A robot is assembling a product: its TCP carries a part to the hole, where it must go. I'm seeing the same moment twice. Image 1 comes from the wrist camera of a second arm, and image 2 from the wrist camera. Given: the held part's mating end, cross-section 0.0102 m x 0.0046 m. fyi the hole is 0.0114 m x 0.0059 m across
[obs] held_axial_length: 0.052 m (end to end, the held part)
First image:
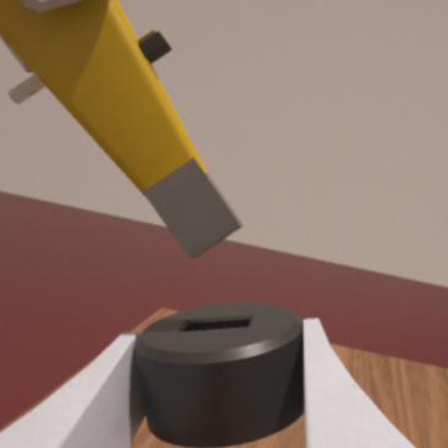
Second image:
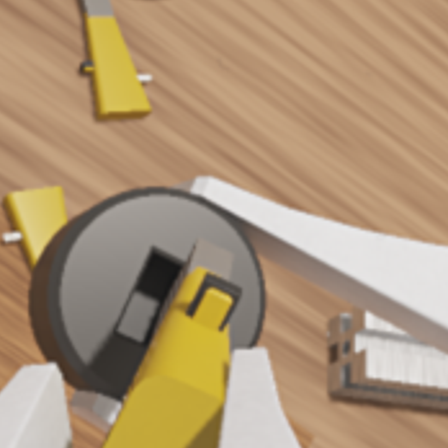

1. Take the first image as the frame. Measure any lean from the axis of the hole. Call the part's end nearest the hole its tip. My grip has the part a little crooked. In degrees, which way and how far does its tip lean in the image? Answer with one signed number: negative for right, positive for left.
-28°
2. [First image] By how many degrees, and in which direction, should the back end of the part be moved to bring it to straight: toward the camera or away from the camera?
16°, toward the camera
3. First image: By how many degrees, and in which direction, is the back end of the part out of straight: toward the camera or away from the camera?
16°, away from the camera
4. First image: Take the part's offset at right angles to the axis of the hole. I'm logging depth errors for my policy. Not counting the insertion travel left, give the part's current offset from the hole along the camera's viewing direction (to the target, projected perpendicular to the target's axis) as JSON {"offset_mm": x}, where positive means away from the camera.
{"offset_mm": -0.7}
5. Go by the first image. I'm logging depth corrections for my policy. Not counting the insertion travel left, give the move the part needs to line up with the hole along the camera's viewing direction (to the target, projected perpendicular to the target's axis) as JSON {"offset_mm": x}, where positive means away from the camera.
{"offset_mm": 0.7}
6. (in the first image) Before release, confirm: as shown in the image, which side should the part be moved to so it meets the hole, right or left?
Left
